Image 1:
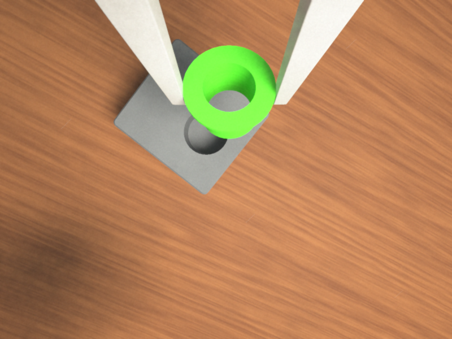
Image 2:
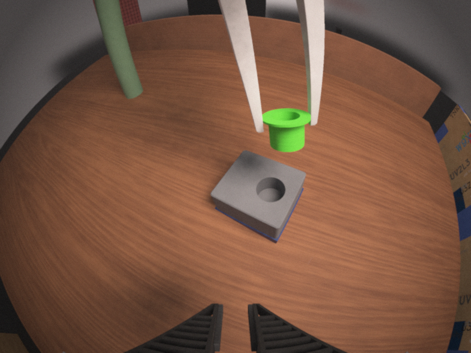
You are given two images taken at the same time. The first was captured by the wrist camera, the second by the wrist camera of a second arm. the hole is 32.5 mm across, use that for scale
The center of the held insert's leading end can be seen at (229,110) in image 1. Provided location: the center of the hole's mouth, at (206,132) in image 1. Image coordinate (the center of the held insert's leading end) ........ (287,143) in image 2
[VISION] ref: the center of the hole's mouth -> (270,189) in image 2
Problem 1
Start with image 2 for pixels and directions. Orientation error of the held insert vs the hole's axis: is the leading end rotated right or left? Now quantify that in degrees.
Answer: Right, 5.1 deg
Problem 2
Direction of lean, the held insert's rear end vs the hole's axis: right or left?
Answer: Left
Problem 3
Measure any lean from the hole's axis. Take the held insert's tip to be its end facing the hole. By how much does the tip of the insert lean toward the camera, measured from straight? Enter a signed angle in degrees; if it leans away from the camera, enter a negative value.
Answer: 16.4°
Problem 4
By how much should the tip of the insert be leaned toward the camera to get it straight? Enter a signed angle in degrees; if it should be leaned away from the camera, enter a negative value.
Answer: -16.4°
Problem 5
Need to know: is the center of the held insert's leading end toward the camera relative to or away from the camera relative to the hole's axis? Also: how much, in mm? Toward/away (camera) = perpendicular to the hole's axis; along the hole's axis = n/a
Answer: Away, 13 mm
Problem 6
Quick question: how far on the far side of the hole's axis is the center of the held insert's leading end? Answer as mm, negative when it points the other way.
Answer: 13
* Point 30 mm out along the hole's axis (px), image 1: (202,130)
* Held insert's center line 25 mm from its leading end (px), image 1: (229,88)
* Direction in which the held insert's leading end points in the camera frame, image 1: [0.01, 0.22, 0.98]
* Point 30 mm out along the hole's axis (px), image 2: (271,172)
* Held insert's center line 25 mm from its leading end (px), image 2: (286,117)
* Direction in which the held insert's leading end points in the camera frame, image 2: [0.16, 0.79, 0.59]
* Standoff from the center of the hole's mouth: 58 mm
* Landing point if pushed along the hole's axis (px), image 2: (283,180)
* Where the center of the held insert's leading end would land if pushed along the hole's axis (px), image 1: (229,119)
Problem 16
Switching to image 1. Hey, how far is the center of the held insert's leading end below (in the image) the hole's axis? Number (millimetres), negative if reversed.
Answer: -9
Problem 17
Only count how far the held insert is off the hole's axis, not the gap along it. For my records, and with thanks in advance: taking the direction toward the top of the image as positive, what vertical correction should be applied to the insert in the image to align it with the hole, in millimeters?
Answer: -9 mm
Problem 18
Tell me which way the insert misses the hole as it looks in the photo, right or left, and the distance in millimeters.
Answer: Right, 17 millimeters
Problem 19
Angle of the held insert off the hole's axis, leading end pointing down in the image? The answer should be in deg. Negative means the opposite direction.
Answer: 17.1
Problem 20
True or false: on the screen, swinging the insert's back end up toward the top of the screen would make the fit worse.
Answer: True
